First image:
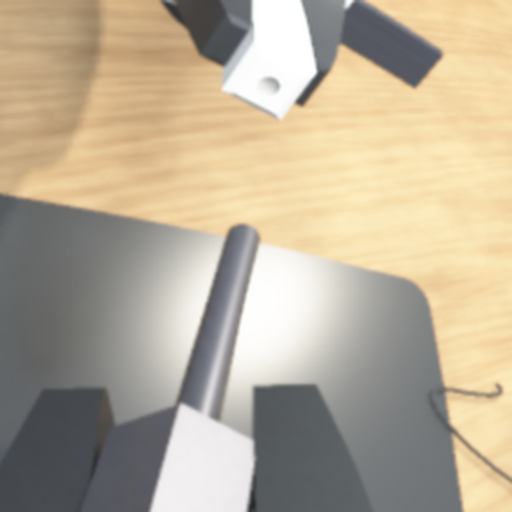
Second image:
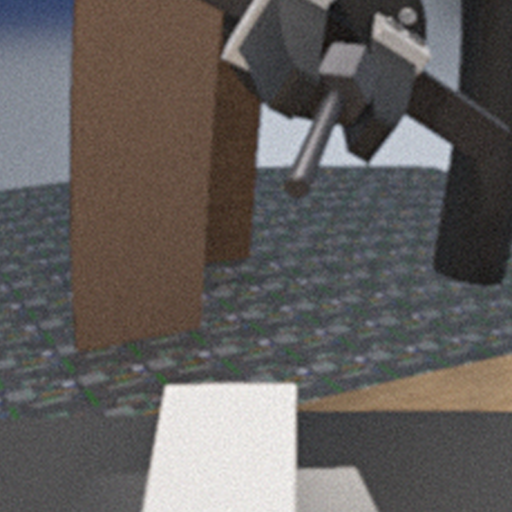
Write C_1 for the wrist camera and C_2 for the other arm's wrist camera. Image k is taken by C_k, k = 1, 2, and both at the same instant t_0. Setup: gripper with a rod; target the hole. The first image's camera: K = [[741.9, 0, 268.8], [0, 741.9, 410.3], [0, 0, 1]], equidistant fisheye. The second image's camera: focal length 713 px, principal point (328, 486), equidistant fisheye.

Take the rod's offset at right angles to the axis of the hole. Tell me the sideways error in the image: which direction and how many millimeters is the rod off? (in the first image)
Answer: Left, 5.1 mm
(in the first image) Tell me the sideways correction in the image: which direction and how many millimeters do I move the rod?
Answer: Right, 5.1 mm
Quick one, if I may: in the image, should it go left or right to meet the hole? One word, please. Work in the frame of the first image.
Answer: right
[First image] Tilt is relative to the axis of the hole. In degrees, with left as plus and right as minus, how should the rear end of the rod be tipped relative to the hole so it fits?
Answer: -7.6°
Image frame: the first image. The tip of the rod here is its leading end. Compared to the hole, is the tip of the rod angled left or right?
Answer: Right.
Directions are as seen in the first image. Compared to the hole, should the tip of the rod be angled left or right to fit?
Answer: Left.
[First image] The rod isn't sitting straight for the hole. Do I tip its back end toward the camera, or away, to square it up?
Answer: Away
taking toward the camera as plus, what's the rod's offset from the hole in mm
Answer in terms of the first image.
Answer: +4.7 mm
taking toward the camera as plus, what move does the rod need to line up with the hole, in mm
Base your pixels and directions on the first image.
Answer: -4.7 mm
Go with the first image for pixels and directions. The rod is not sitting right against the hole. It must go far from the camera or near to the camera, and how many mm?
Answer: Far from the camera, by 4.7 mm.
